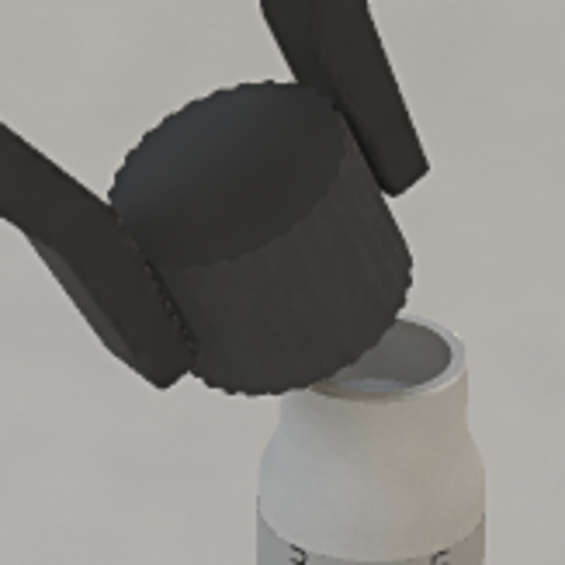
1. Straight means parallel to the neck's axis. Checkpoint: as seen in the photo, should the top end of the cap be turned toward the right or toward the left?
right
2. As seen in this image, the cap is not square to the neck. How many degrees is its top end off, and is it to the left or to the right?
21 degrees, to the left
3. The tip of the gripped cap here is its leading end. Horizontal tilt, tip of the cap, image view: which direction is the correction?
Left
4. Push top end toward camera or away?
away
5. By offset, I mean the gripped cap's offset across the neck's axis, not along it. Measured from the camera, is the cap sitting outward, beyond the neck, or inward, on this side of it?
Inward
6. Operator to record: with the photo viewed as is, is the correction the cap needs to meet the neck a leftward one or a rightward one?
Rightward
